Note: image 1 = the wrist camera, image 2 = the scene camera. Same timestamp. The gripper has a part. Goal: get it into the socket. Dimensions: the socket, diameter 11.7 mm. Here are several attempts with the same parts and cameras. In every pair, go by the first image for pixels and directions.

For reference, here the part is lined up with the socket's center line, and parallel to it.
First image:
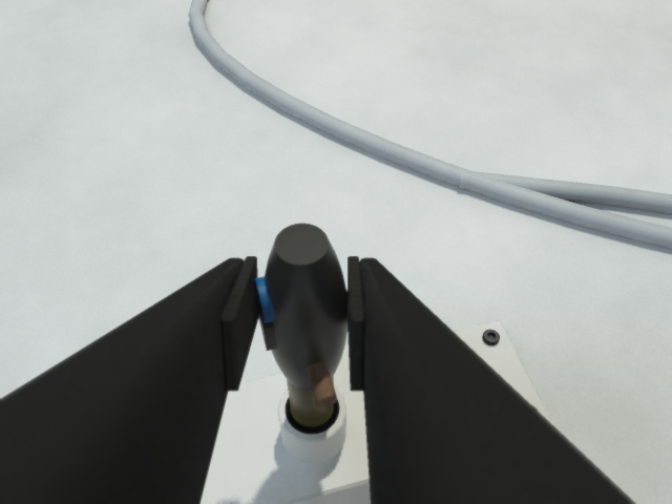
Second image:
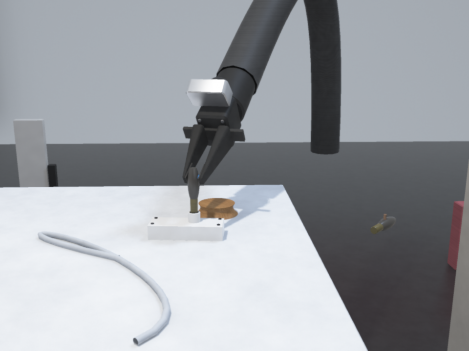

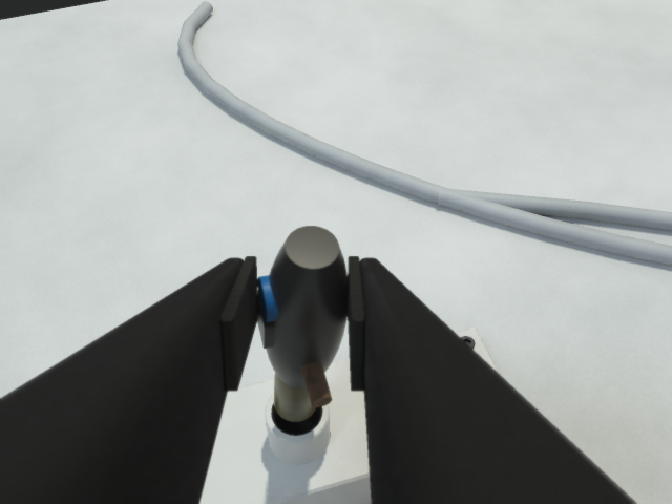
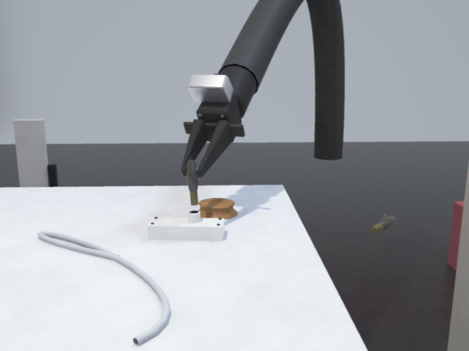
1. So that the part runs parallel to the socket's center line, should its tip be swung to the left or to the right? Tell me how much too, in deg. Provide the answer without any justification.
right, 5 deg

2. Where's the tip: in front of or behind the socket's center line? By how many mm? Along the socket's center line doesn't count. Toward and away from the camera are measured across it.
in front, 2 mm
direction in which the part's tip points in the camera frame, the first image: [-0.10, 0.61, 0.79]
